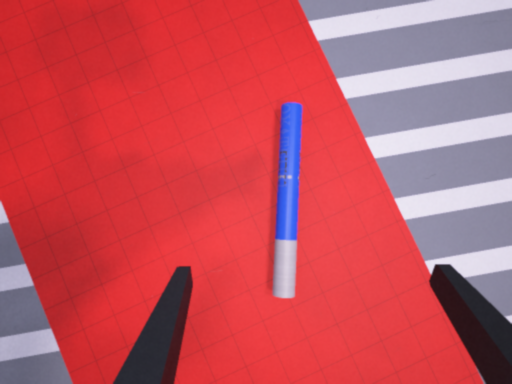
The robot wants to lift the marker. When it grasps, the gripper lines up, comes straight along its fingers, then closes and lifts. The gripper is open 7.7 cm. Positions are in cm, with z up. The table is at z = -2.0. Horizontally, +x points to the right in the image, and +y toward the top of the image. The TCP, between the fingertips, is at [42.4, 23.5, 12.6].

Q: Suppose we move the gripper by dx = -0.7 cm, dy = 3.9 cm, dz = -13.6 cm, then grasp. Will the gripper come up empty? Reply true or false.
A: false

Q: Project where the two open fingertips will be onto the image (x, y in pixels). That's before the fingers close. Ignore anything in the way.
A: [217, 188] and [322, 188]

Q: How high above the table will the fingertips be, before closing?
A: 0.9 cm

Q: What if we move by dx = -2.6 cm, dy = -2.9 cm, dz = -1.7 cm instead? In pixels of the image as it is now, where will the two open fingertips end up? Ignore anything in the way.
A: [127, 347] and [339, 345]

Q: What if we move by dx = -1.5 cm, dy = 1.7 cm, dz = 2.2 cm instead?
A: [119, 222] and [416, 220]

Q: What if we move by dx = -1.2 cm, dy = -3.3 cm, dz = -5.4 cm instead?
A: [187, 326] and [349, 324]

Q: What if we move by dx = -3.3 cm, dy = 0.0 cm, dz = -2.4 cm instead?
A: [119, 265] and [315, 263]

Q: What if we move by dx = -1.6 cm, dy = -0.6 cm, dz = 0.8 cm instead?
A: [130, 300] and [391, 297]

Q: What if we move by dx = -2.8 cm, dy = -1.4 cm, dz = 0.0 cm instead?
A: [104, 318] and [347, 316]

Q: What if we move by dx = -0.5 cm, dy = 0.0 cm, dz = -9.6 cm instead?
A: [214, 247] and [340, 246]

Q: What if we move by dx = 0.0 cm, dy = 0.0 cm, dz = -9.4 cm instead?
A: [221, 247] and [349, 246]
